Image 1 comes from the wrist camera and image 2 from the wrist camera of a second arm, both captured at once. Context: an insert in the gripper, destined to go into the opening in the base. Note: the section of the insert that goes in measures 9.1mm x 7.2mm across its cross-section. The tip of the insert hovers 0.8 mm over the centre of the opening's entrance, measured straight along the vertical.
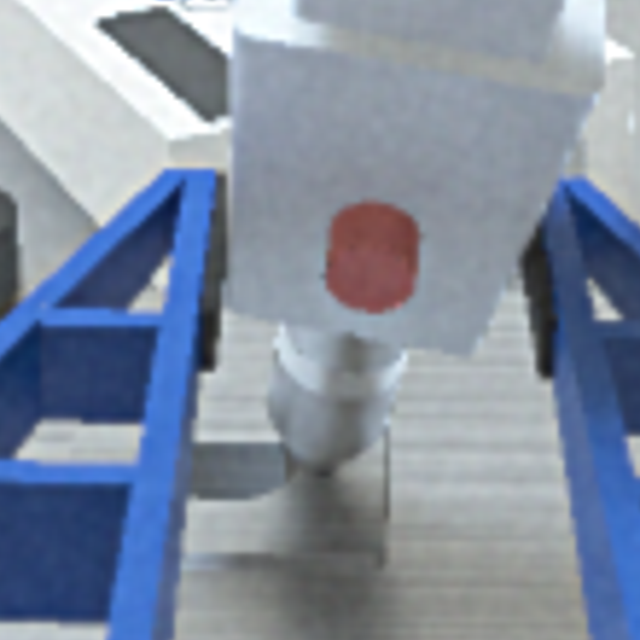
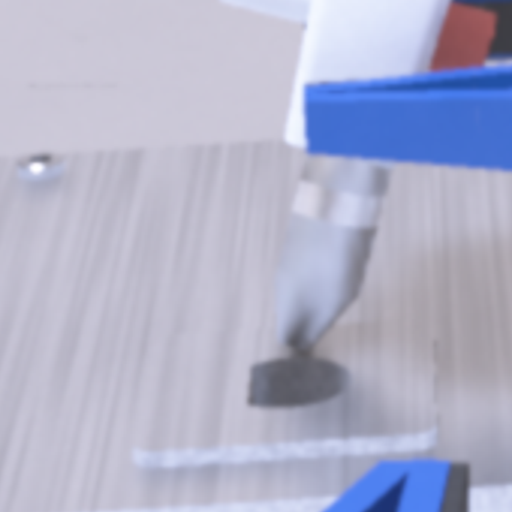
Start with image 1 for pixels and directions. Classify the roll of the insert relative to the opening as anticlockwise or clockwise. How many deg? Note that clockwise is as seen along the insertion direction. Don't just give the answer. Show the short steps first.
Across its tip, its midline runs from [291, 452] to [340, 461]
Matched to the opening, that would run from [291, 453] to [340, 461]
So it's rolled about 2° clockwise
Answer: clockwise, 2°
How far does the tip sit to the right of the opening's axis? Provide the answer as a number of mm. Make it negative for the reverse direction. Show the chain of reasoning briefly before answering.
Tip at [315, 457], opening at [227, 464]
Gap along the axis ≈ 0.8 mm
Pushed straight in, it lands at [315, 466]
Its miss has a component of 88.8 px to the right
Scale that way ≈ 13.44 px/mm
Offset = 88.8 / 13.44 = 6.6 mm
Answer: +6.6
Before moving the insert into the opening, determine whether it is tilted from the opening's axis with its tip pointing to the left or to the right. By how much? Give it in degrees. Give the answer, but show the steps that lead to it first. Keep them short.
Tip at [315, 457]
30 mm back along its center line: [386, 159]
If it were straight, that would be at [314, 80]
The difference has a component of 66.6 px to the right
At about 14.67 px/mm, that's 66.6 / 14.67 = 4.5 mm
Its top leans asin(4.5 / 30) = 9° that way, so its tip points to the left
Answer: left, 9°
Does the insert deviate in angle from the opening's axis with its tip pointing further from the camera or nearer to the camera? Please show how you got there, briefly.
If it were straight, the insert would be seen about 60° from end-on
It's seen about 42° from end-on
Its top leans 60 - 42 = 18° nearer to the camera, so its tip points further from the camera
Answer: further
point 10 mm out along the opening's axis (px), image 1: [224, 344]
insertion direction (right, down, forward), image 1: [0.02, 0.94, 0.33]
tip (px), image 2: [291, 342]
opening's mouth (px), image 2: [288, 382]
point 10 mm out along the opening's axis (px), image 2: [278, 268]
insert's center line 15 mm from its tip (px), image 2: [335, 170]
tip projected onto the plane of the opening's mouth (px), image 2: [292, 350]
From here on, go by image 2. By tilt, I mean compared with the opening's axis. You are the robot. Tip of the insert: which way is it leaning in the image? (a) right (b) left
b
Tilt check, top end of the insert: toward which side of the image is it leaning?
Right
